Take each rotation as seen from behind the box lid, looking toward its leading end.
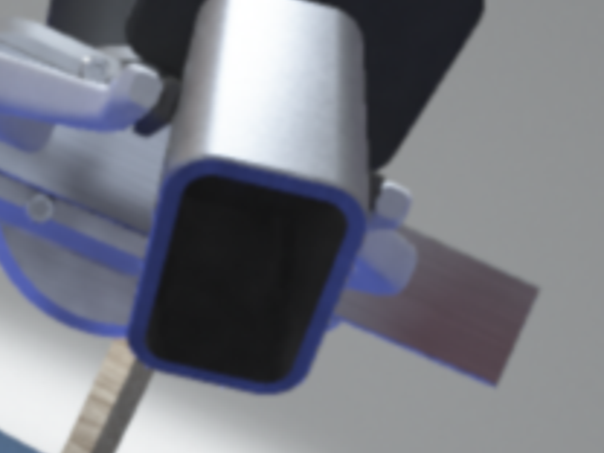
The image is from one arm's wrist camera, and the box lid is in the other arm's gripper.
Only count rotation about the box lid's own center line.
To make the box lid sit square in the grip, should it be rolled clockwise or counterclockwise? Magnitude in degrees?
Counterclockwise, 12°

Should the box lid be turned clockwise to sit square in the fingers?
No
